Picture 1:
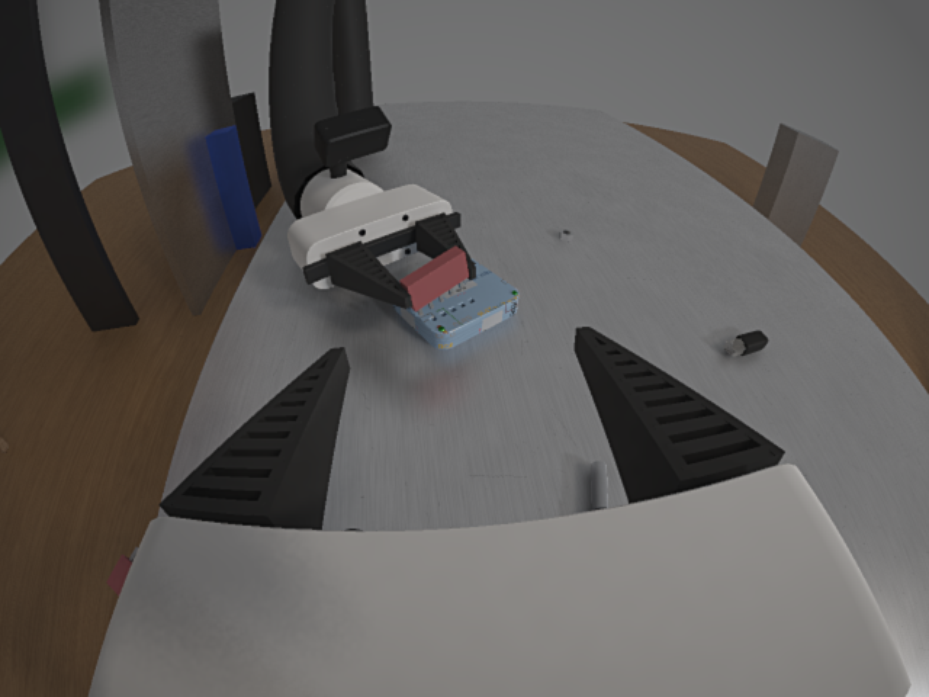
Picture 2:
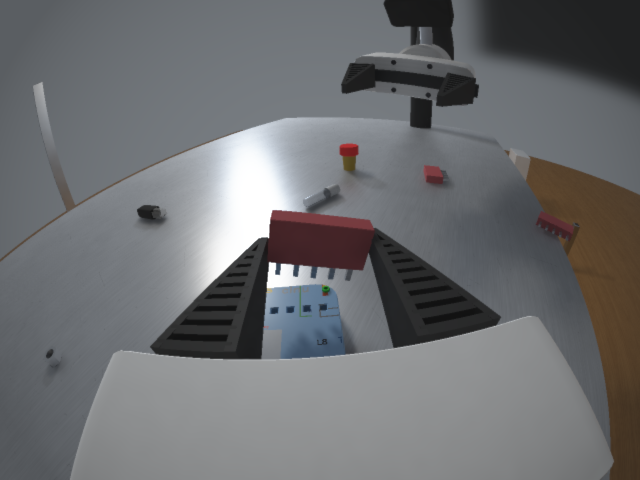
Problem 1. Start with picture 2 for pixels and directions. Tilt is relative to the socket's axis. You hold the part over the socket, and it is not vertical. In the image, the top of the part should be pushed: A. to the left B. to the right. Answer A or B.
A
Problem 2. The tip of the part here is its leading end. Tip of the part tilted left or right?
Left
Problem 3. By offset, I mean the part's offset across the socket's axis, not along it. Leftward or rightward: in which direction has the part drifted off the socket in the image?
Rightward
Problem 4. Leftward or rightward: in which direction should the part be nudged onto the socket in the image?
Leftward
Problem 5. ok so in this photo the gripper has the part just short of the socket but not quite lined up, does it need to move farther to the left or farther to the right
farther to the left
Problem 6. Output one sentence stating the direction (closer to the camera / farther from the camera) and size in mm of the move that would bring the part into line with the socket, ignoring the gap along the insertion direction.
Move it 3 mm closer to the camera.
